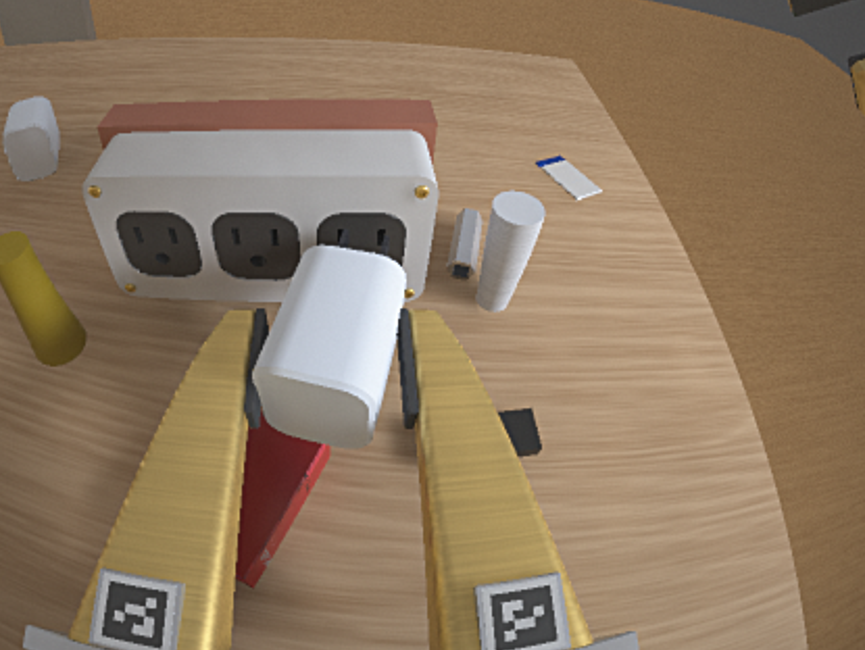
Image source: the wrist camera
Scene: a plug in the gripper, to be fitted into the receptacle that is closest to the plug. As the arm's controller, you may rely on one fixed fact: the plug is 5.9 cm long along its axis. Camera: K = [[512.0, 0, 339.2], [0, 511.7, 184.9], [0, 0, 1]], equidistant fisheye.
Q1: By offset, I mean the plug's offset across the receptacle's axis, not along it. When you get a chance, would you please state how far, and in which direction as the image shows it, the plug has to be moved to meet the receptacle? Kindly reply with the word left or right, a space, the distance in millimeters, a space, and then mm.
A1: left 1.6 mm
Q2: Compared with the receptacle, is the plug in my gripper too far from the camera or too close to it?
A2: It's too close to the camera.
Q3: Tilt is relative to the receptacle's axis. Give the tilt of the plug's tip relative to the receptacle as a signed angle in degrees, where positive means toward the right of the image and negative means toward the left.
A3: +15°
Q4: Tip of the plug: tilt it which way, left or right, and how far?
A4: 15° to the left
